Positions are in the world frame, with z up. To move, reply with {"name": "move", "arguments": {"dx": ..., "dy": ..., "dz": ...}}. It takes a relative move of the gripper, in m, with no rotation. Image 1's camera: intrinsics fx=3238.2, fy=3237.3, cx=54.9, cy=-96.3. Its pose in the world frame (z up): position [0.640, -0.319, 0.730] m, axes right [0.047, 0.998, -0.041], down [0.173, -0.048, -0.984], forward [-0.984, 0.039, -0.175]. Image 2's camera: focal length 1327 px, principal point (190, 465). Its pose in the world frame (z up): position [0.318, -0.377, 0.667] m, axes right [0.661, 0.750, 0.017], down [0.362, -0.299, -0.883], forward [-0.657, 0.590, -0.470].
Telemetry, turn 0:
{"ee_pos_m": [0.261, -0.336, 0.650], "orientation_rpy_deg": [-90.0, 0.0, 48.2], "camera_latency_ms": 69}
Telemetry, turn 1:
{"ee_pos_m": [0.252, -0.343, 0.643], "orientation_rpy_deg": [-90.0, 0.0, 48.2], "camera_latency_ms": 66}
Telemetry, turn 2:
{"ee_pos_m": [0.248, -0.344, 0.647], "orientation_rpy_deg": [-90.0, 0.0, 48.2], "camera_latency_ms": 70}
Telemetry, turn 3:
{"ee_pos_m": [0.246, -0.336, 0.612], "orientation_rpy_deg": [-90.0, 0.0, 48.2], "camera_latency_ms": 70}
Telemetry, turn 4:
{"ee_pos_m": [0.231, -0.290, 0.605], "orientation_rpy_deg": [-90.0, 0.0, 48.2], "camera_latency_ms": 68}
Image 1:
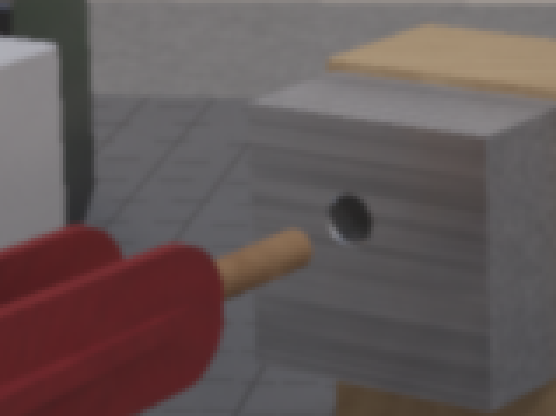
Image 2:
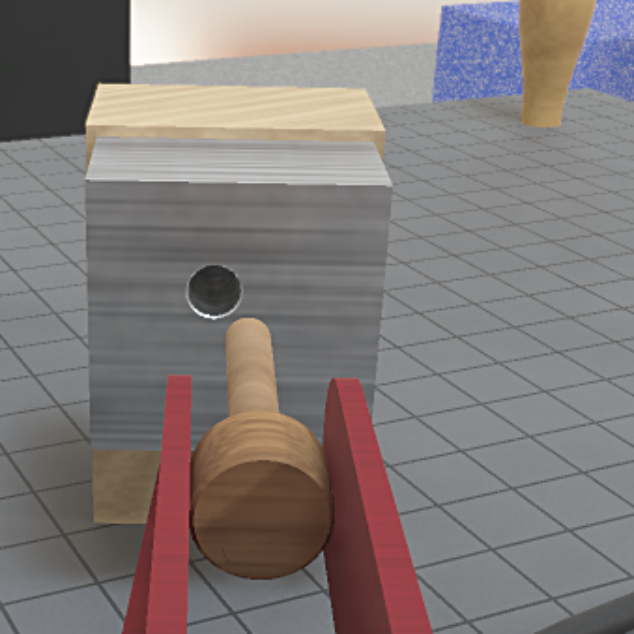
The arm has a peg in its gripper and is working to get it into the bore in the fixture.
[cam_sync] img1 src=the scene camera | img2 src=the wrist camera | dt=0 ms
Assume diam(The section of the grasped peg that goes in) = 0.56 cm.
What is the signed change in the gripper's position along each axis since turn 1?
[-0.021, 0.053, -0.038]
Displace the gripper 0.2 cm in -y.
{"name": "move", "arguments": {"dx": 0.000, "dy": -0.002, "dz": 0.000}}
